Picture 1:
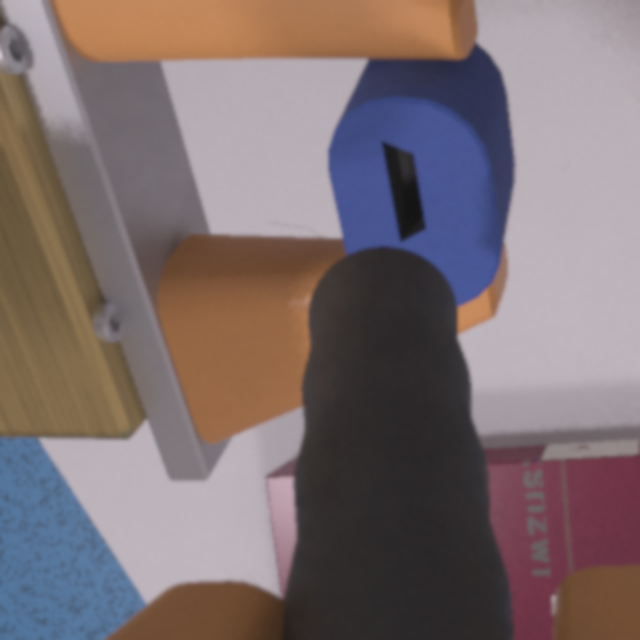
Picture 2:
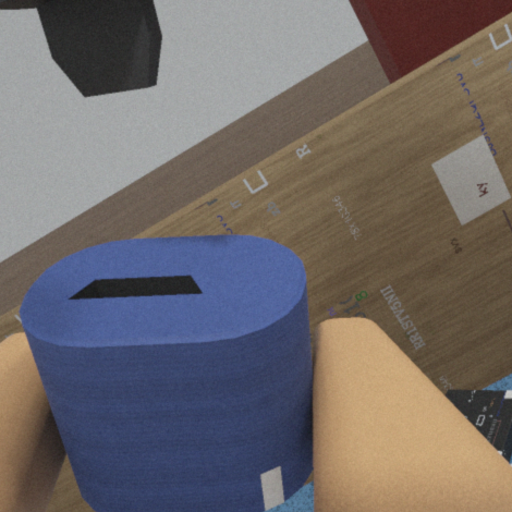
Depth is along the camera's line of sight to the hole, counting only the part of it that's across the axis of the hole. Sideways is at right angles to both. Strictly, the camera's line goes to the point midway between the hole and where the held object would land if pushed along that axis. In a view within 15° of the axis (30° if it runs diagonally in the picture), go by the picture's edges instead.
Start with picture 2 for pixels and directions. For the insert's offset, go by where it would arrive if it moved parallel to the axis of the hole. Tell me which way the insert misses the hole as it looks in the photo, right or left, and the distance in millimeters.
Right, 2.1 millimeters

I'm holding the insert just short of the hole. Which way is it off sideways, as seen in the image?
Right.

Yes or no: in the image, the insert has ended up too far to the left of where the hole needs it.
No

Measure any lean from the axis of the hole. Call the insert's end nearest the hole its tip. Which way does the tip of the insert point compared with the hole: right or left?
Right

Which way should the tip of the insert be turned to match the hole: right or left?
Left

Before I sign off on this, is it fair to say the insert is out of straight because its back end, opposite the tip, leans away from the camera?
Yes

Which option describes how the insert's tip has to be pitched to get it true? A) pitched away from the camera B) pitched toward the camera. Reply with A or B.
A

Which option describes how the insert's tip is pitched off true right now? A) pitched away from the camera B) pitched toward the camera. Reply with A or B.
B
